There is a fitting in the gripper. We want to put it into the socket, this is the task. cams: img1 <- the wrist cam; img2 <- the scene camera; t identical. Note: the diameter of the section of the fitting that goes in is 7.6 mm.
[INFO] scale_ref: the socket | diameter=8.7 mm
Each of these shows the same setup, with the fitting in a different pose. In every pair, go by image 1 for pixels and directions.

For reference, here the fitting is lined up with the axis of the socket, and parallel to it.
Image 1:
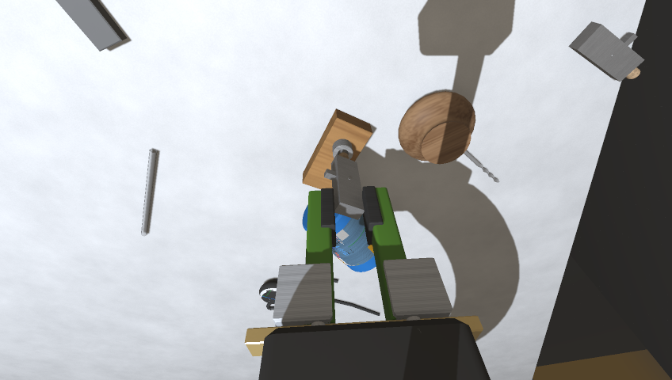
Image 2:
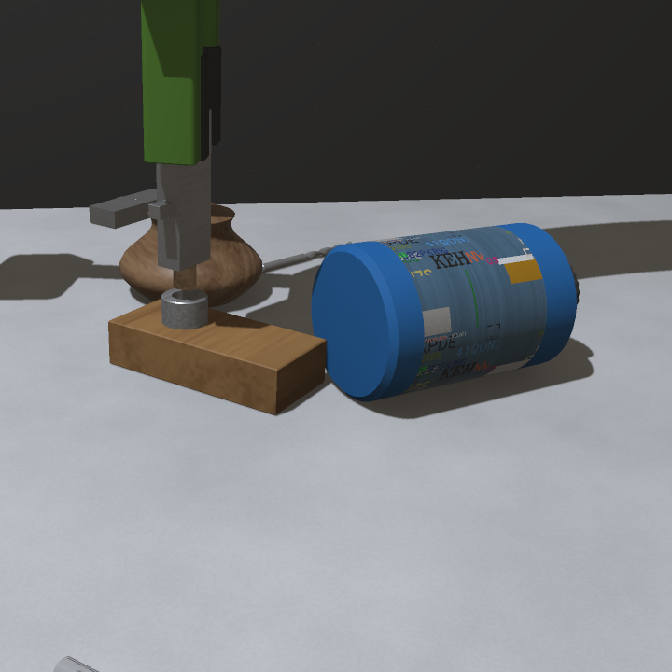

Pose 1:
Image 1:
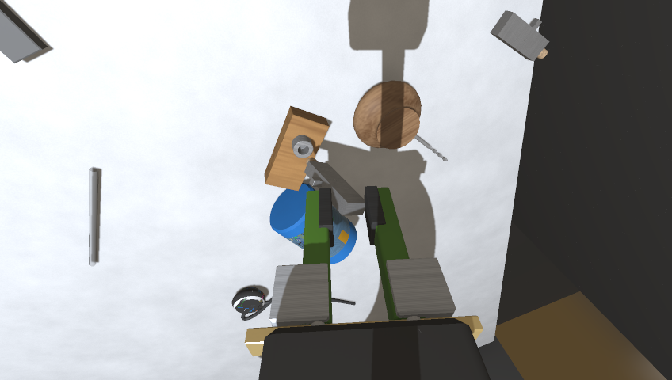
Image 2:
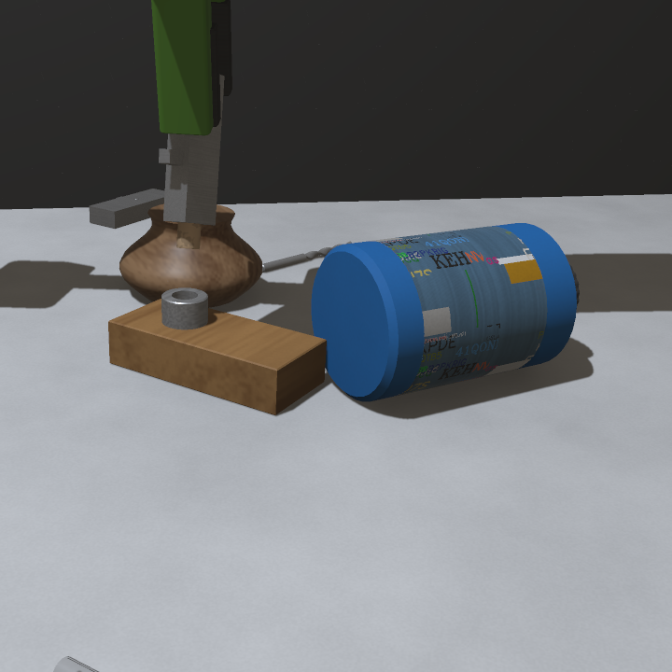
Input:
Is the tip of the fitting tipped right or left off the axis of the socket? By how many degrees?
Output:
17° left
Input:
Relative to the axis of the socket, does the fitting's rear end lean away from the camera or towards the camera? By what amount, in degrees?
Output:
3° away
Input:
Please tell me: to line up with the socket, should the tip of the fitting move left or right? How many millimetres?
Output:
2.4 mm left
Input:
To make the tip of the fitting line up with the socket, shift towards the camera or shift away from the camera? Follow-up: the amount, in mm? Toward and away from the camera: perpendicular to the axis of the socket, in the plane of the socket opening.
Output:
1.1 mm towards
